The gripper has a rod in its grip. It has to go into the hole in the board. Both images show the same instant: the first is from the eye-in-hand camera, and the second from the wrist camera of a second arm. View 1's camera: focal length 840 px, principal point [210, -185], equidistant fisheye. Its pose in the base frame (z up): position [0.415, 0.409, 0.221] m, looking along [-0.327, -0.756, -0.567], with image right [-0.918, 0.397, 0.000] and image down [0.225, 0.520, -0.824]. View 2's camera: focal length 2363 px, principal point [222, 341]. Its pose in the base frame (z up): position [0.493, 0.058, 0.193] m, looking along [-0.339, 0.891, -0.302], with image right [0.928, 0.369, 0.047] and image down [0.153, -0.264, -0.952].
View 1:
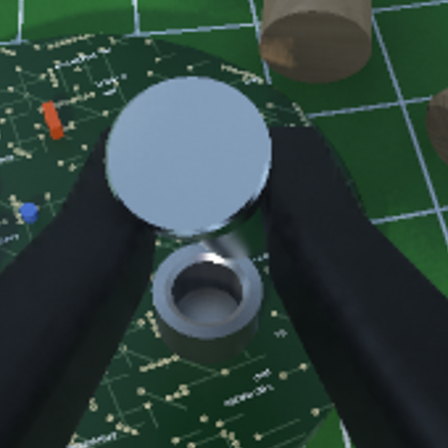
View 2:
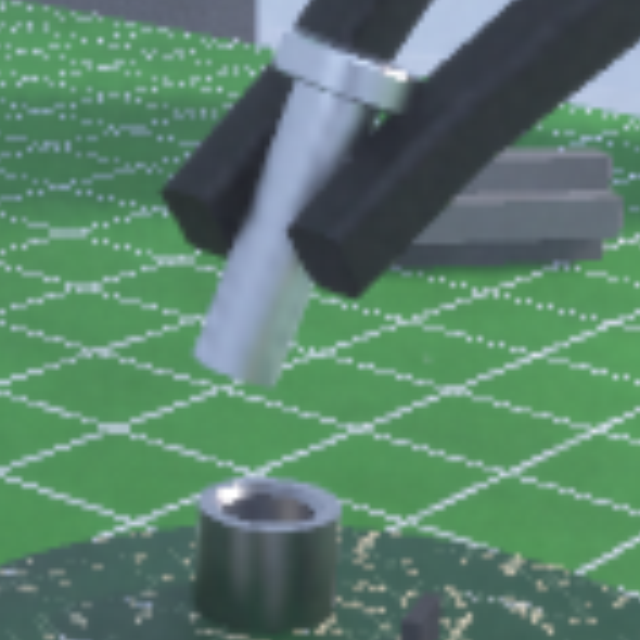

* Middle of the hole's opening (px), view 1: [207, 289]
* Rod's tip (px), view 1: [233, 224]
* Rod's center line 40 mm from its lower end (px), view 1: [194, 166]
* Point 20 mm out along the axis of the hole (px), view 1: [206, 243]
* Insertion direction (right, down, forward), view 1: [0.00, 0.82, 0.57]
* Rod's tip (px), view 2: [234, 368]
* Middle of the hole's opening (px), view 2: [269, 503]
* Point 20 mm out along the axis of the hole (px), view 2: [277, 368]
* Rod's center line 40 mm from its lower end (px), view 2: [338, 97]
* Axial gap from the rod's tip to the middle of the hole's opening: 19.5 mm
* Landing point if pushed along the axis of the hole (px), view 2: [227, 500]
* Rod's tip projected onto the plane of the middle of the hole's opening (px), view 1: [231, 271]
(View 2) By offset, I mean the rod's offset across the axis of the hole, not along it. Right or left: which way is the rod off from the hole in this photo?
It's off to the left.
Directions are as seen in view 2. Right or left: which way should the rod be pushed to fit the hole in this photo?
It should be pushed to the right.
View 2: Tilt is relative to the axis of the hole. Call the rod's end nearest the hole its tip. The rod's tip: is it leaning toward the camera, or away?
toward
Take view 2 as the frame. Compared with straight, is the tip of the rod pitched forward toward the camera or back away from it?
The tip is pitched forward toward the camera.
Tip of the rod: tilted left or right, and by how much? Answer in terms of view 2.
Left by 18°
